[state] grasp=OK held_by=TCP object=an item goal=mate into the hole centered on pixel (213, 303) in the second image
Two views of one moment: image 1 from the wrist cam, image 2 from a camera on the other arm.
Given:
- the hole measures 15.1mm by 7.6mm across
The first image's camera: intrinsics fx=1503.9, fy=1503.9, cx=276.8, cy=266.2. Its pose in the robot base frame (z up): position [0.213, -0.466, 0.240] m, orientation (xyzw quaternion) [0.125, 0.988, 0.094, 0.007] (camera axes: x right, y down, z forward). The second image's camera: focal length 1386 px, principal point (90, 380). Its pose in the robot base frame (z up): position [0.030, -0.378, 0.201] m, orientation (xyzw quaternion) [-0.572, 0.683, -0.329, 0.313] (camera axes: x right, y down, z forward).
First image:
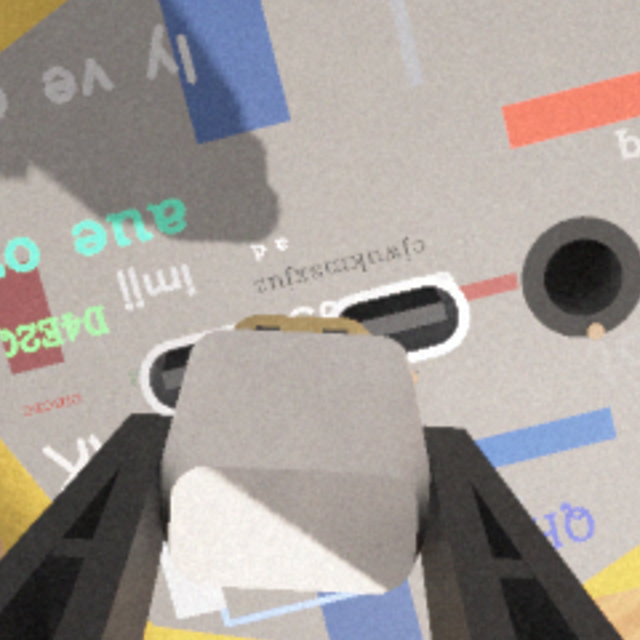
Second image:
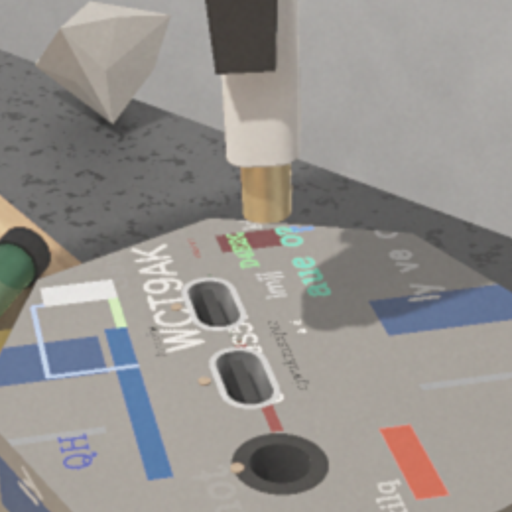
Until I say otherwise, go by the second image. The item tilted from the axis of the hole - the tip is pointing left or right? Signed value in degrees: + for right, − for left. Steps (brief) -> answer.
Tip at (268, 202)
20 mm back along its center line: (262, 82)
If it were straight, that would be at (271, 84)
The difference has a component of 8.8 px left
At about 6.73 px/mm, that's 8.8 / 6.73 = 1.3 mm
Its back end leans asin(1.3 / 20) = 4° that way, so its tip points right
Answer: 4

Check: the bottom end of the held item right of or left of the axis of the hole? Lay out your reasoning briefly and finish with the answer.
Tip at (268, 202), hole at (213, 303)
Gap along the axis ≈ 25.5 mm
Pushed straight in, it lands at (264, 336)
Its miss has a component of 51.3 px right
Scale that way ≈ 5.85 px/mm
Offset = 51.3 / 5.85 = 8.8 mm
Answer: Right

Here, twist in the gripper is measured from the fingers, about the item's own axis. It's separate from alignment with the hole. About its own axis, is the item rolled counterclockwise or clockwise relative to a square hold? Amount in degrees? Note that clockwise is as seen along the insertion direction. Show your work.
Across its tip, its midline runs from (244, 203) to (291, 201)
Square in the fingers, that would run from (244, 203) to (291, 201)
So it's rolled about 0°
Answer: 0°

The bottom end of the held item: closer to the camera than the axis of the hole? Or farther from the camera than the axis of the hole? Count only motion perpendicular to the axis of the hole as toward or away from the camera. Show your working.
The second image: tip at (268, 202), hole at (213, 303)
The first image: tip at (300, 350), hole at (211, 370)
Let g be the gap along the axis, d the offset away from the second image's camera, and s the offset to the right in the second image
s ≈ 8.8 mm
In the second image it looks 15.9 mm out along the axis: 0.84 g + 0.54 d - 0.01 s = 15.9
In the first image it looks 8.6 mm across the axis (right is positive): -0.99 d - 0.14 s = 8.6
Solving: g = 25.4 mm, d = -9.9 mm
Answer: Closer

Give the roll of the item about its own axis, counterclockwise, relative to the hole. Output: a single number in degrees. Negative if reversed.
-17

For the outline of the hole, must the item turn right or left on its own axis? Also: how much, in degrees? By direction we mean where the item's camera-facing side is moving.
17° right
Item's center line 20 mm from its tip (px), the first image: (297, 420)
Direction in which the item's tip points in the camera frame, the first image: [0.03, -0.25, 0.97]
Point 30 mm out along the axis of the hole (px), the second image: (213, 148)
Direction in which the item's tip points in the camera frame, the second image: [0.11, 0.83, 0.55]
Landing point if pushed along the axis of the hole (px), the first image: (295, 297)
